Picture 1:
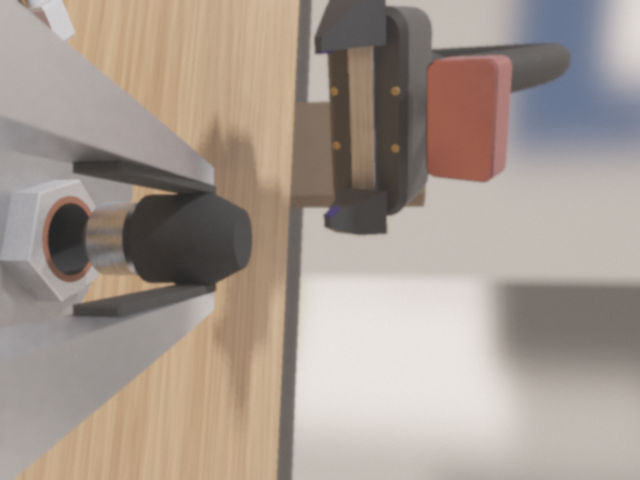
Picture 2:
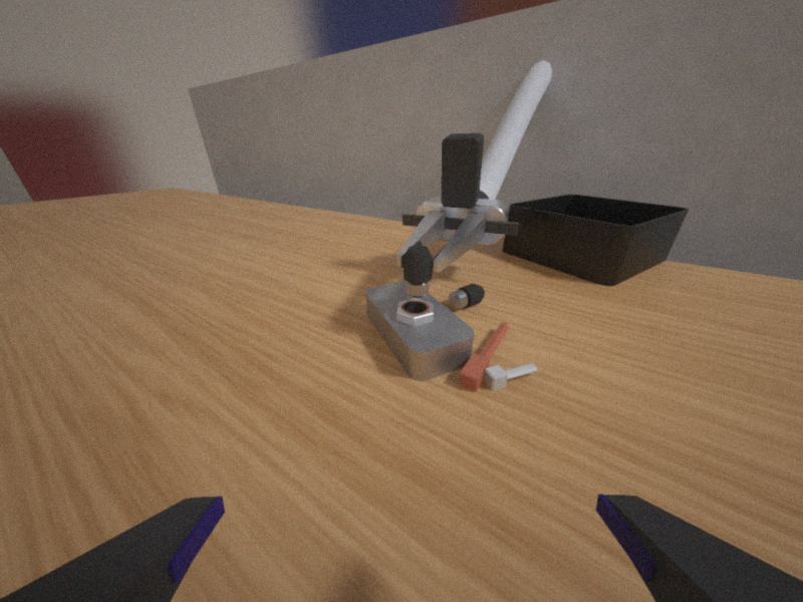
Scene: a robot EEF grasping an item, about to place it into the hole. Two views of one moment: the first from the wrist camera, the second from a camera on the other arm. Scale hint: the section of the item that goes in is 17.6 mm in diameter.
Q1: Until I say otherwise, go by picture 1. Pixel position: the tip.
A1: [98, 238]
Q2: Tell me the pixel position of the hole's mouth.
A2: [72, 239]
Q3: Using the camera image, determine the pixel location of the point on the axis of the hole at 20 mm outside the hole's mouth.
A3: [146, 239]
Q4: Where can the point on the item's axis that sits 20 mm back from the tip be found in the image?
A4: [176, 238]
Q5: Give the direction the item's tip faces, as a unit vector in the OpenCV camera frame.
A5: [-0.99, 0.00, 0.17]
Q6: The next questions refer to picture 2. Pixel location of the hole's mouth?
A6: [415, 307]
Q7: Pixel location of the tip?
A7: [417, 294]
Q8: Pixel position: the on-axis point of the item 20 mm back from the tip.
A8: [417, 269]
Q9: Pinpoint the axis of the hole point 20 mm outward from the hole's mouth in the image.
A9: [415, 283]
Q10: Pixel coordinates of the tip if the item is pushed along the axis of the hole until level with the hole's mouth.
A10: [417, 305]
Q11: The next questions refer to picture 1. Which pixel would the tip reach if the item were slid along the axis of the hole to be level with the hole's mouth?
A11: [61, 238]
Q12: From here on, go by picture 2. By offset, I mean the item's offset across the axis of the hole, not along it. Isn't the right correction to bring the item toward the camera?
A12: Yes
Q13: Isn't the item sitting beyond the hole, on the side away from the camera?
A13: Yes
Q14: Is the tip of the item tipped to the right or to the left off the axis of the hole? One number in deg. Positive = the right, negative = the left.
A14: 0
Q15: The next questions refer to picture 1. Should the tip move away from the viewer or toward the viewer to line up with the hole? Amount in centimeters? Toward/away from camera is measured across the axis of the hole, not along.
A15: 0.39 cm away
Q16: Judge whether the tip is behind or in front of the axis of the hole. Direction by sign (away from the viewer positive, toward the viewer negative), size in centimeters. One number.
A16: -0.39
